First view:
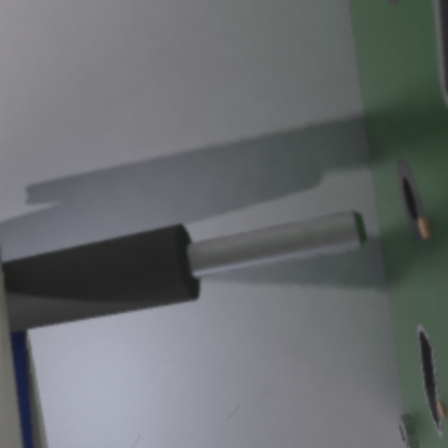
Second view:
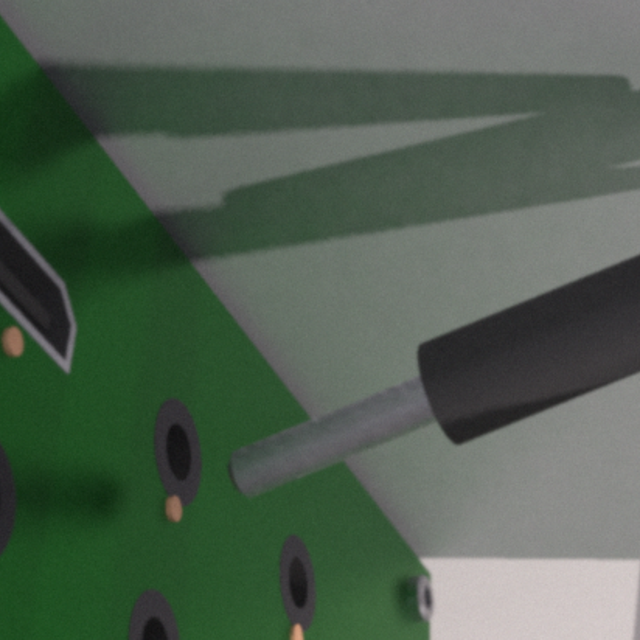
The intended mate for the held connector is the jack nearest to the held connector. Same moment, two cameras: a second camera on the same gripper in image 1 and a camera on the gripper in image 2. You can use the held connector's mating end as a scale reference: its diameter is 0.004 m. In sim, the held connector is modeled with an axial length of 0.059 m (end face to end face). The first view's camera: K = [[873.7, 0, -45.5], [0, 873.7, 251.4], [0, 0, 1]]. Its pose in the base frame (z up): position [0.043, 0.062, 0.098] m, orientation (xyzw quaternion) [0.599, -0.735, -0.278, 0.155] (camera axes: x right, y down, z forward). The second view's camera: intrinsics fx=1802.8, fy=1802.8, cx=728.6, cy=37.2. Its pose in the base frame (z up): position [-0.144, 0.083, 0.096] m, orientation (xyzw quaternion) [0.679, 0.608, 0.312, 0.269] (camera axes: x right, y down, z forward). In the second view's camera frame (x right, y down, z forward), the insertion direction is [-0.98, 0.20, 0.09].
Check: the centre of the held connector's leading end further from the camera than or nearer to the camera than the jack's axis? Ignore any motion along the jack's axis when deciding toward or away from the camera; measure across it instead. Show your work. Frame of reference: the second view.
The second view: tip at [236, 476], jack at [178, 451]
The first view: tip at [364, 227], jack at [410, 198]
Let g be the gap along the axis, d the offset away from the second view's camera, and s the offset downward in the second view
s ≈ 2.8 mm
In the second view it looks 4.2 mm out along the axis: 0.92 g + 0.4 d = 4.2
In the first view it looks 1.8 mm across the axis (down is positive): -1.0 d + 0.1 s = 1.8
Solving: g = 5.2 mm, d = -1.5 mm
Final answer: nearer
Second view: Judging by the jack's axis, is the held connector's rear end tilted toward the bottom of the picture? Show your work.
Tip at [236, 476]
30 mm back along its center line: [578, 338]
If it were straight, that would be at [596, 408]
The difference has a component of 72.8 px toward the top of the picture
At about 12.71 px/mm, that's 72.8 / 12.71 = 5.7 mm
Its rear end leans asin(5.7 / 30) = 11° that way, so its tip points toward the bottom of the picture
Final answer: no
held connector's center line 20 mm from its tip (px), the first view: [170, 265]
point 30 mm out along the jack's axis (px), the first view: [121, 265]
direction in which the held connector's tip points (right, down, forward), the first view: [0.86, -0.20, -0.47]
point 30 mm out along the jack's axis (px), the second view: [531, 384]
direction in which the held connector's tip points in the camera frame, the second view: [-0.92, 0.38, 0.04]
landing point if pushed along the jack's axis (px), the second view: [174, 488]
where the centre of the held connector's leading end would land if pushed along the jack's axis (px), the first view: [420, 215]
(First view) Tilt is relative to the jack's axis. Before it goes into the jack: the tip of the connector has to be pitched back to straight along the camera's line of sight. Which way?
Away from the lens
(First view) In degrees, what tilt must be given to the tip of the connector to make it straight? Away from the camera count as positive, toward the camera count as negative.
+11°
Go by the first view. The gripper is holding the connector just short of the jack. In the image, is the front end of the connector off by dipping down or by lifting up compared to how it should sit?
down
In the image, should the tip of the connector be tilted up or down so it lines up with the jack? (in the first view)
up
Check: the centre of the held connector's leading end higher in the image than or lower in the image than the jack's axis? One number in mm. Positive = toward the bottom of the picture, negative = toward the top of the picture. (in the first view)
1.8
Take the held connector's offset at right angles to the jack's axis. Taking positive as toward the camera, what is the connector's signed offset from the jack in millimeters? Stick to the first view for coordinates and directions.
+2.7 mm
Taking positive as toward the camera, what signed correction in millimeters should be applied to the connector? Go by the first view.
-2.7 mm
